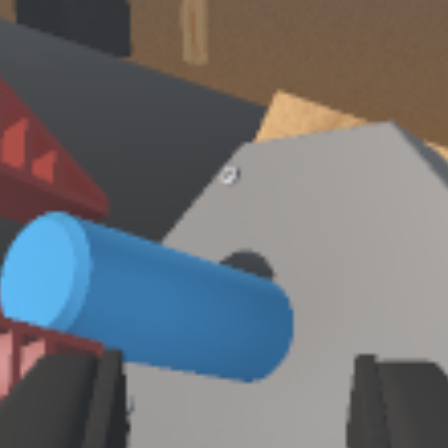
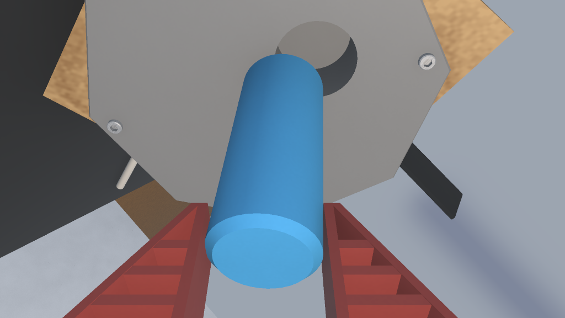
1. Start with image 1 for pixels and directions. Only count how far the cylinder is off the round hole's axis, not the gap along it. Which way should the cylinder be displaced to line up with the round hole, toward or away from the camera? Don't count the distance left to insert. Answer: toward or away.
away
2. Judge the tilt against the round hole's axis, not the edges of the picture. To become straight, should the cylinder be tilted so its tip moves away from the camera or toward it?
It should be tilted so its tip moves toward the camera.
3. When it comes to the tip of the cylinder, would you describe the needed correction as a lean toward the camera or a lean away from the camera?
Toward
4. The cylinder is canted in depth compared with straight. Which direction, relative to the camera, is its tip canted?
Away from the camera
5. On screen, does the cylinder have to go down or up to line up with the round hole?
Up
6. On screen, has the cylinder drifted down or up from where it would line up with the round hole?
Down
